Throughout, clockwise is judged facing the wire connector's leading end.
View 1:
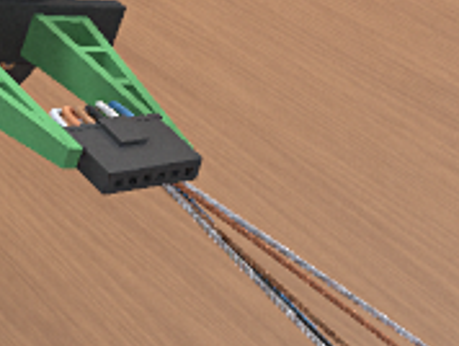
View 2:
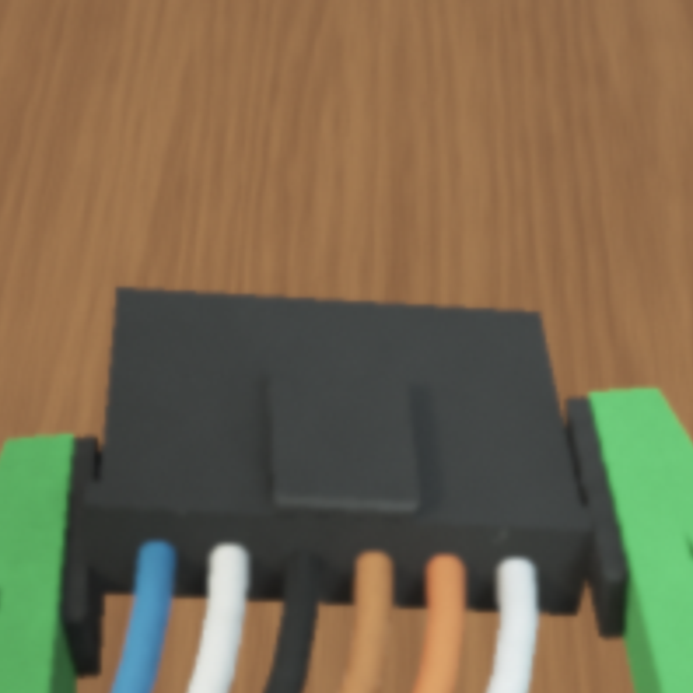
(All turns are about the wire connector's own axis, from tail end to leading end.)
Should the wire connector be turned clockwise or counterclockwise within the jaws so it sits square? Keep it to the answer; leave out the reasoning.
Clockwise

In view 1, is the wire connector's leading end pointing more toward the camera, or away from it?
Toward
